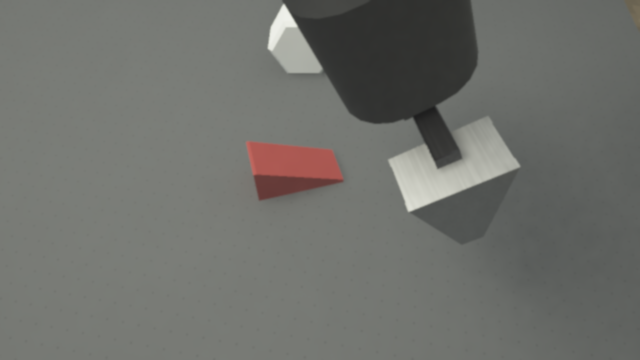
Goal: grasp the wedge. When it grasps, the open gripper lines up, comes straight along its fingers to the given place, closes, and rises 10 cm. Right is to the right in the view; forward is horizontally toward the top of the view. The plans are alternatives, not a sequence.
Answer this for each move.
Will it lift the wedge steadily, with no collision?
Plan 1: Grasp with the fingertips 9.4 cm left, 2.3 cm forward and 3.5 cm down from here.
Yes
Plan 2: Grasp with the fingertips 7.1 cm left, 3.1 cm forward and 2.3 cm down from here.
No
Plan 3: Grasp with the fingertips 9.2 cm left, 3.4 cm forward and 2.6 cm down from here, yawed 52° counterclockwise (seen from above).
No
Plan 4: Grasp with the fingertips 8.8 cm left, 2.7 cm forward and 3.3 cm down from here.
Yes
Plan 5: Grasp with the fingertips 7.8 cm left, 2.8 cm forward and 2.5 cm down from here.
No
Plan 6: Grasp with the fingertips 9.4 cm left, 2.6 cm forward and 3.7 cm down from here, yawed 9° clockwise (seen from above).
Yes
